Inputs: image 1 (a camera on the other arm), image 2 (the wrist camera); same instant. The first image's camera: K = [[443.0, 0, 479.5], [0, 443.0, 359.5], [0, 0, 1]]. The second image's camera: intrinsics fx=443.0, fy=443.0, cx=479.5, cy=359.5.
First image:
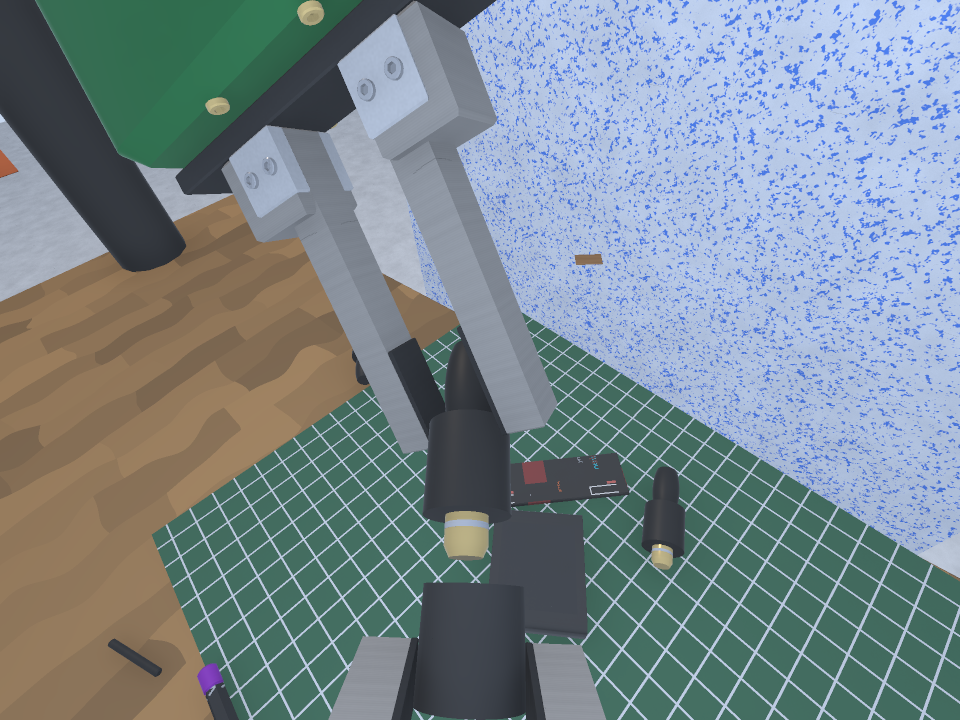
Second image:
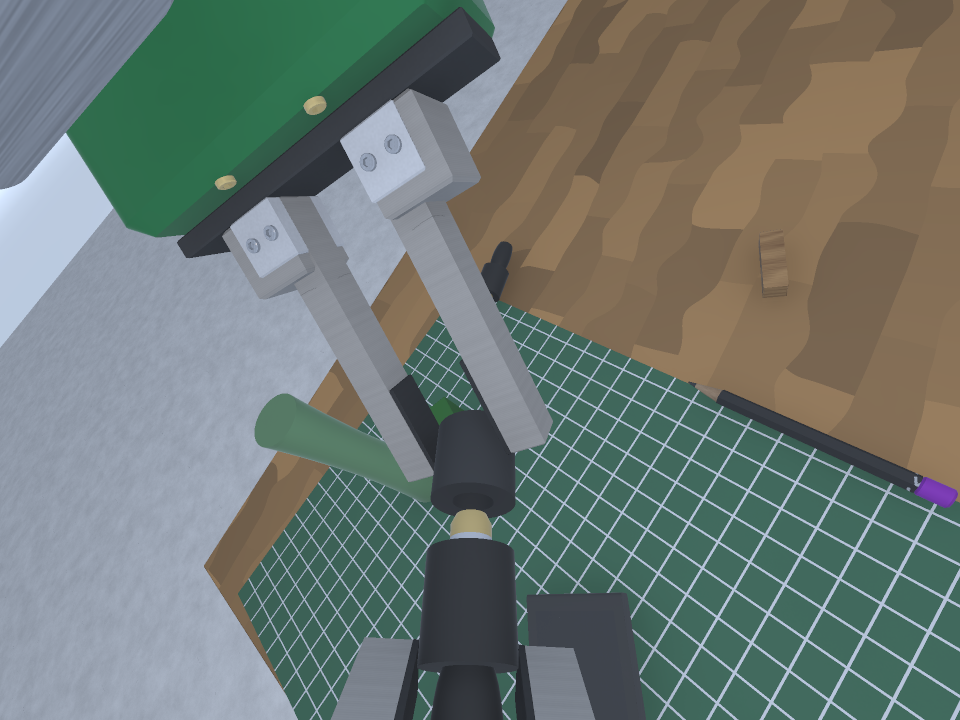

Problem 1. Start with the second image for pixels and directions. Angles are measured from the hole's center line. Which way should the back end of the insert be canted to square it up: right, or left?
It should be canted left.

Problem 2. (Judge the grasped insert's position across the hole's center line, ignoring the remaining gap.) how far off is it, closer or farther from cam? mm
closer, 4.3 mm

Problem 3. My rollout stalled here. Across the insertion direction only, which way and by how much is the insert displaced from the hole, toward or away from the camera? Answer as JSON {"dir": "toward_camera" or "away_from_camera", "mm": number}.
{"dir": "toward_camera", "mm": 4.3}

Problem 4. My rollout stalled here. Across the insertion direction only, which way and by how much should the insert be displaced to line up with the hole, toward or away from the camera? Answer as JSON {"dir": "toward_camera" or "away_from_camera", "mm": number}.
{"dir": "away_from_camera", "mm": 4.3}
